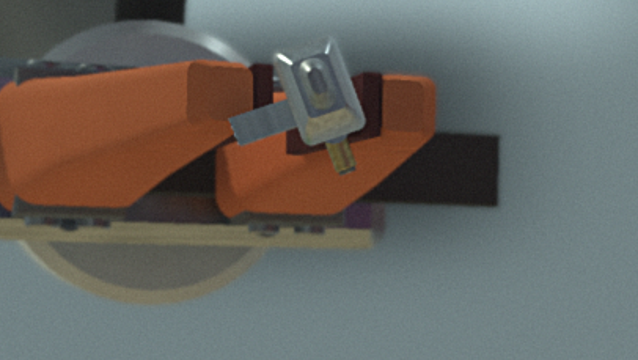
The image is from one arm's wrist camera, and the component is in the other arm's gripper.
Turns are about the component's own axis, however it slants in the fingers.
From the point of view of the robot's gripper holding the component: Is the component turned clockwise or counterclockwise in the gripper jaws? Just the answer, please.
Clockwise
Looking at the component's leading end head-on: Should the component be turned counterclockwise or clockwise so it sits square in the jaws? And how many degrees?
Clockwise, 22 degrees
